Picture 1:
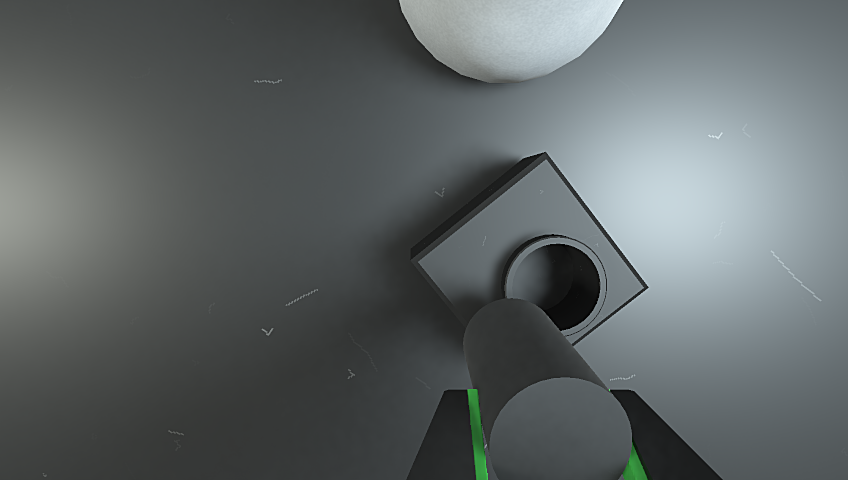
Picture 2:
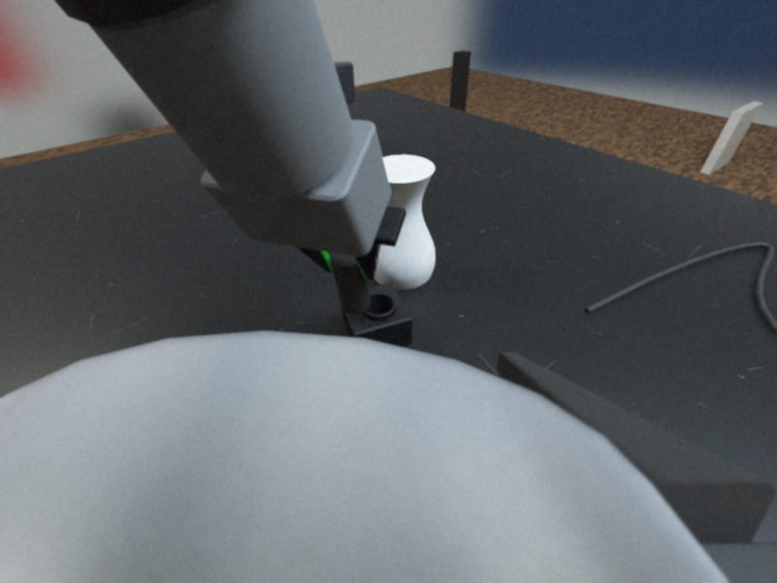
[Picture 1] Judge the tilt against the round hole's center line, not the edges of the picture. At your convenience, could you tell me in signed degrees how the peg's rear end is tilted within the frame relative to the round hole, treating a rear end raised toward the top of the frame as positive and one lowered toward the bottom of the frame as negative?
-4°

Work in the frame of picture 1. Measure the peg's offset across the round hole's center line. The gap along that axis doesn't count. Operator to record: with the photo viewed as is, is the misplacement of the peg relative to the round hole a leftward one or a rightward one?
Leftward

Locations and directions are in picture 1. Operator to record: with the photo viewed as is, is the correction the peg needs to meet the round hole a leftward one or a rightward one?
Rightward

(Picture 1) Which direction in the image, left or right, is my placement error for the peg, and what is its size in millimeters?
Left, 14.2 mm

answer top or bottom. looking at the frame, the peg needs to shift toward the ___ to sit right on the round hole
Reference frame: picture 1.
top

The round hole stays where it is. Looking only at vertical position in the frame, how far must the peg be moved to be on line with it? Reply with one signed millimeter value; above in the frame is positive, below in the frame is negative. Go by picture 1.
+12.8 mm

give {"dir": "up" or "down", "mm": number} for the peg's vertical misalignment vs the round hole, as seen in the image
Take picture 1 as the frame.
{"dir": "down", "mm": 12.8}
